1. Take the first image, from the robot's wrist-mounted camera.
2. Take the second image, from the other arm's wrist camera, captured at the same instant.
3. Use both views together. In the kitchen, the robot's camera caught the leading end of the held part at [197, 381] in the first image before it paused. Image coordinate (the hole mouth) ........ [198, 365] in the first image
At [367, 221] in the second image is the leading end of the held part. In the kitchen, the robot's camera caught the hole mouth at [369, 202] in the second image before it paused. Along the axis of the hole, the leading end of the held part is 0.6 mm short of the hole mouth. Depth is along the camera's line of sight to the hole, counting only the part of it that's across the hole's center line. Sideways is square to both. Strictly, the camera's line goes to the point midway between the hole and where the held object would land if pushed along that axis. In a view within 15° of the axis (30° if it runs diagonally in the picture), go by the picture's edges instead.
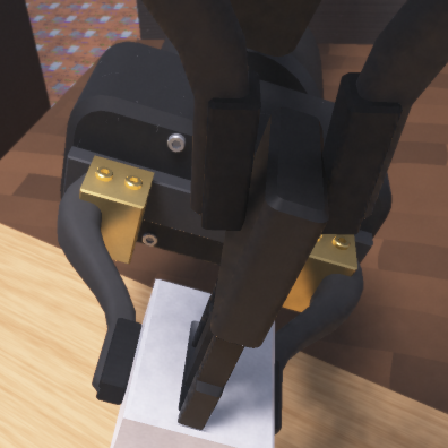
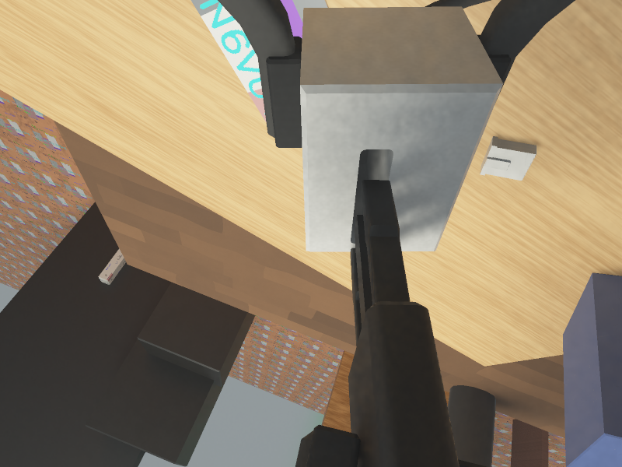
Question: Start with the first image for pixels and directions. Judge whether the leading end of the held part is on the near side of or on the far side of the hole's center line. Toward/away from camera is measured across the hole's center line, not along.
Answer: near side
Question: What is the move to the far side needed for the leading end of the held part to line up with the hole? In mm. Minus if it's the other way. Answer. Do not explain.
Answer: 4.3
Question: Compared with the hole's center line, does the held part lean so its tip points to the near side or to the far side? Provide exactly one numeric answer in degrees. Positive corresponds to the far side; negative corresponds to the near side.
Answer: 0
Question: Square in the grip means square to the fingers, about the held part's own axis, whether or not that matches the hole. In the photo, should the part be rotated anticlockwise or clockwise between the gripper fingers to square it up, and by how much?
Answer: It should be rotated 6° anticlockwise between the fingers.
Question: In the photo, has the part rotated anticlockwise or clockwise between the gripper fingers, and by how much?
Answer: It has rotated 6° clockwise between the fingers.
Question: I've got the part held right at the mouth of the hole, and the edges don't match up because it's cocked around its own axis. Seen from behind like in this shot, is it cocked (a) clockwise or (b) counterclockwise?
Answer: a
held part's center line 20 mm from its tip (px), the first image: [232, 303]
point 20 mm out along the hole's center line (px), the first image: [231, 289]
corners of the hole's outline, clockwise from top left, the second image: [360, 149], [394, 149], [376, 243], [350, 243]
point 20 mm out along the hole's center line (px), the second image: [380, 302]
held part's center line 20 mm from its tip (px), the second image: [378, 320]
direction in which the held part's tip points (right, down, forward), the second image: [0.01, -0.78, 0.62]
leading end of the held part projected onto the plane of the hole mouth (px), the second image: [367, 218]
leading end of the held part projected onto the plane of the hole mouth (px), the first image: [196, 383]
